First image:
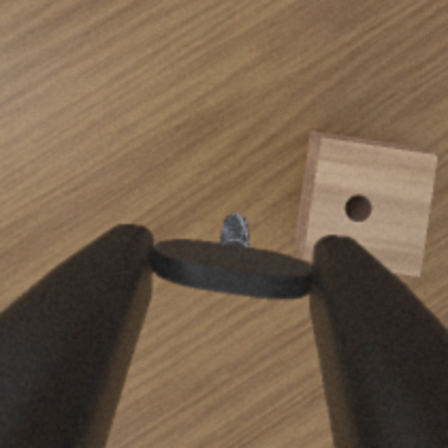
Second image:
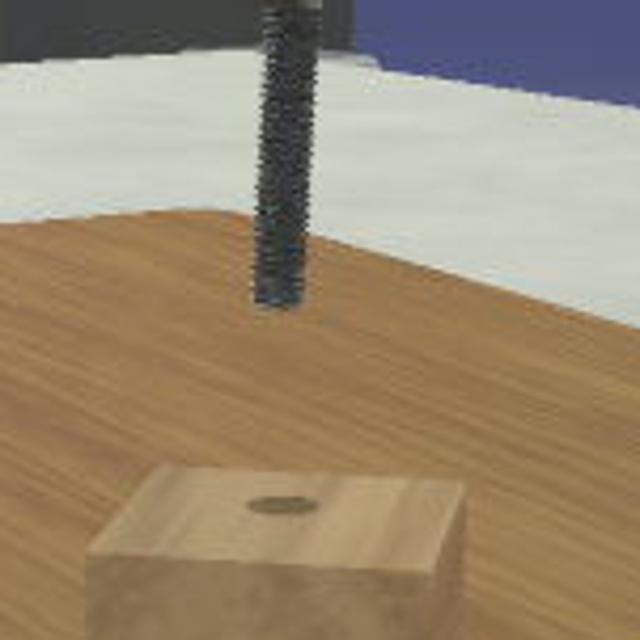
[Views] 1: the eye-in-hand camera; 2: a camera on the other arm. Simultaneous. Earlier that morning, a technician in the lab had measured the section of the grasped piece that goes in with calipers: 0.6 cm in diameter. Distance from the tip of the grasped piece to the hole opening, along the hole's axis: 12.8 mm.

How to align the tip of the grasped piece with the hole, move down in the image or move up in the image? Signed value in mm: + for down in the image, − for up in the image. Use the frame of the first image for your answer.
-1

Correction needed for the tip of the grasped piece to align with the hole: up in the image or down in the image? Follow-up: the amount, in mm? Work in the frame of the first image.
Up, 1 mm

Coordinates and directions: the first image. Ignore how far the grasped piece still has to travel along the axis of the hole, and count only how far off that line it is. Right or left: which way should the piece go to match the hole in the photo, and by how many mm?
Right, 30 mm

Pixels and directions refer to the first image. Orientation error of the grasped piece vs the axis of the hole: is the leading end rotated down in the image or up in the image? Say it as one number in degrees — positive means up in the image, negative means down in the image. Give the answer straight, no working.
-3

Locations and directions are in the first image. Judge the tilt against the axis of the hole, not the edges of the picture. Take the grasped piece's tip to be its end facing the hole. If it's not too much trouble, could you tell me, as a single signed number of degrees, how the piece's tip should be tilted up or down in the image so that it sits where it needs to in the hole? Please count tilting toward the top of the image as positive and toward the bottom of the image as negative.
+3°
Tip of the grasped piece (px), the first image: [235, 226]
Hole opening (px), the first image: [358, 208]
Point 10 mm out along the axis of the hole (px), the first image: [366, 216]
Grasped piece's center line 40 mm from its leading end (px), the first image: [232, 268]
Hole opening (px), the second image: [283, 505]
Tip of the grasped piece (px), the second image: [276, 305]
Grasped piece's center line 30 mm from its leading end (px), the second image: [293, 5]
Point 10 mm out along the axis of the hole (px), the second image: [283, 401]
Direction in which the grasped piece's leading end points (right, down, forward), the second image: [-0.07, 0.93, 0.36]
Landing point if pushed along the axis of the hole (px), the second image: [276, 425]
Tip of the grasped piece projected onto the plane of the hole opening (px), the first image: [236, 214]

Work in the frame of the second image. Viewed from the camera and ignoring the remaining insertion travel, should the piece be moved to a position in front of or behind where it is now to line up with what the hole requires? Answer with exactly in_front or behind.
in_front

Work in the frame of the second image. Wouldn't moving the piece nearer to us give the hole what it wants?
Yes
